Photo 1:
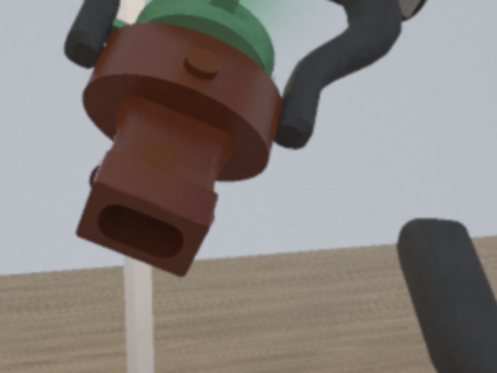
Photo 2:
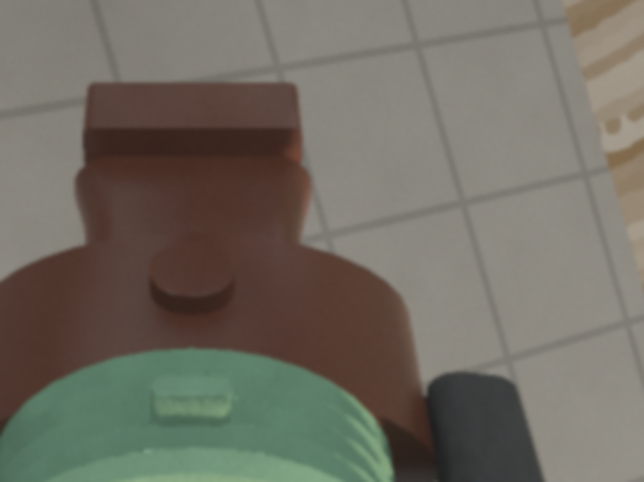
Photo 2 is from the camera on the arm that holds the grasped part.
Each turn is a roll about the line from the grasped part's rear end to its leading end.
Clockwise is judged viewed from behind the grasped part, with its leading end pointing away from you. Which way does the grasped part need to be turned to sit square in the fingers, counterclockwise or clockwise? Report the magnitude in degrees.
0.0°
